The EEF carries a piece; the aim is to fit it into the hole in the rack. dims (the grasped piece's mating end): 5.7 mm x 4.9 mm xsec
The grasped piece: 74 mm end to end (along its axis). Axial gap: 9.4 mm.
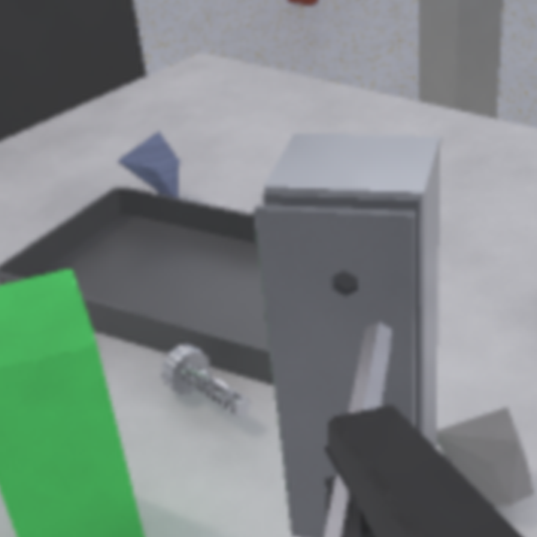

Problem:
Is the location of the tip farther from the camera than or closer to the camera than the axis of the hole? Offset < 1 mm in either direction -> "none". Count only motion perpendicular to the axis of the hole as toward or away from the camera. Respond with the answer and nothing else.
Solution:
Farther

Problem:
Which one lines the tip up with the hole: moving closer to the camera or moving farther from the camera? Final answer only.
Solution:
Closer

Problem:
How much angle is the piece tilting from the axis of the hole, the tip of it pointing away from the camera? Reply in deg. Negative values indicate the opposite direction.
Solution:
-0.3

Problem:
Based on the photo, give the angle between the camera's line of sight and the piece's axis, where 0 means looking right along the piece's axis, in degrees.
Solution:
36.7°

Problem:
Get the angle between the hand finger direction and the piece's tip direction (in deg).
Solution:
28.6°

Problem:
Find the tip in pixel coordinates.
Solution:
(378, 333)

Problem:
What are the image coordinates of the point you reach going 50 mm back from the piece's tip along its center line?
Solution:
(344, 524)

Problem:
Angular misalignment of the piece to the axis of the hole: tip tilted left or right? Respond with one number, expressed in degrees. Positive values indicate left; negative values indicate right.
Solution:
4.3

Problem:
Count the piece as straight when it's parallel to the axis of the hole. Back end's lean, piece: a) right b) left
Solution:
a

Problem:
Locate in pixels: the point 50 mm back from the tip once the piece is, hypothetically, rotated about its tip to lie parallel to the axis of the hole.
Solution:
(321, 516)

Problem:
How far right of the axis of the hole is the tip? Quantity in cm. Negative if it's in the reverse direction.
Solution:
0.94

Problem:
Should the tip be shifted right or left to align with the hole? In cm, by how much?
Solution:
Left, 0.94 cm

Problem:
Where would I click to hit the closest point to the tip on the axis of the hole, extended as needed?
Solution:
(334, 309)

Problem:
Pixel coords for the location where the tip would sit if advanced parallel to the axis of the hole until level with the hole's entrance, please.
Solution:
(386, 306)

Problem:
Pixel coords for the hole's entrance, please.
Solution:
(344, 283)

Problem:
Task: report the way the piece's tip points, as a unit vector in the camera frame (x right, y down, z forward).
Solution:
[0.17, -0.65, 0.74]

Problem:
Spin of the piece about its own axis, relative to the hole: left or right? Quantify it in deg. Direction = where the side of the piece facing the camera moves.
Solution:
Hard to tell from this view: somewhere between 3.0° left and 27.0° right. A closer look or another angle would help.
